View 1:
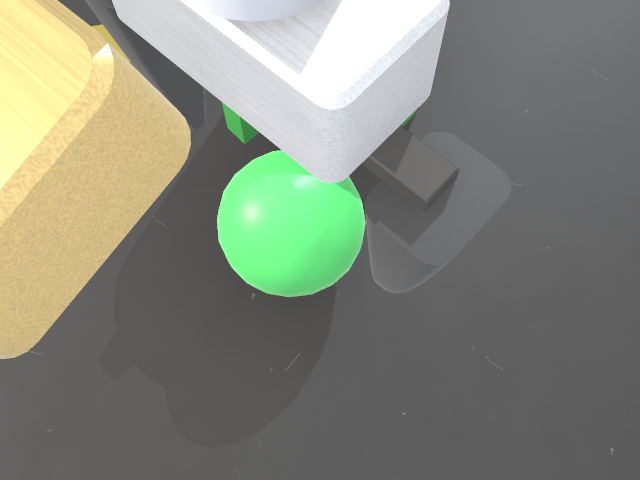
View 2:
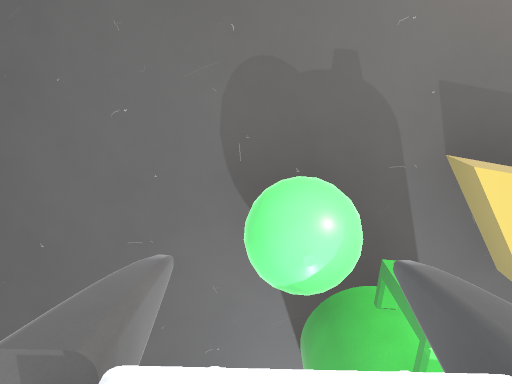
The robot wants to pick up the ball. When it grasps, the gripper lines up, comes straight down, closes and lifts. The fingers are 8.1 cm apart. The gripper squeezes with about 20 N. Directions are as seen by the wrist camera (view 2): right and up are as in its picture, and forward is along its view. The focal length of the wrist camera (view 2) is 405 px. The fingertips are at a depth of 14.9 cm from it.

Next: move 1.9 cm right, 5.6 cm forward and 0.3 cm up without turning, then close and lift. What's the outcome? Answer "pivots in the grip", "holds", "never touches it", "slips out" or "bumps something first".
holds

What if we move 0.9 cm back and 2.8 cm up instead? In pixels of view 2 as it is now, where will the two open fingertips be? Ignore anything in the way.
(168, 185) and (402, 190)

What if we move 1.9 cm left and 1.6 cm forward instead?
(135, 254) and (333, 259)

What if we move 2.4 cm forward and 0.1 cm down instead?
(184, 254) and (374, 258)

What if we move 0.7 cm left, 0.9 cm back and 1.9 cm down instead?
(147, 320) and (381, 326)

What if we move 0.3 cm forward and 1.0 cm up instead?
(175, 233) and (390, 238)

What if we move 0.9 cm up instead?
(173, 236) and (393, 241)
